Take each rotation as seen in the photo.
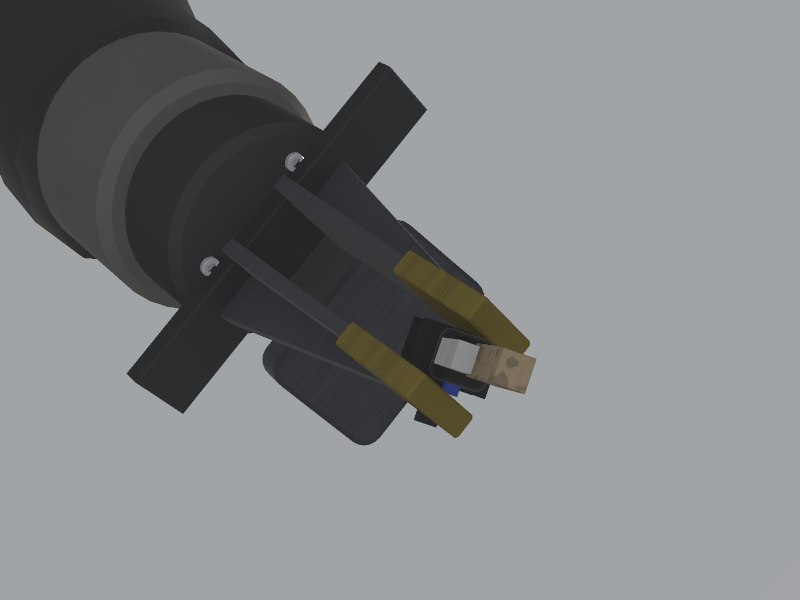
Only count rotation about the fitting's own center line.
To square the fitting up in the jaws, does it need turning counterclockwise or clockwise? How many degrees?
Clockwise, 20 deg
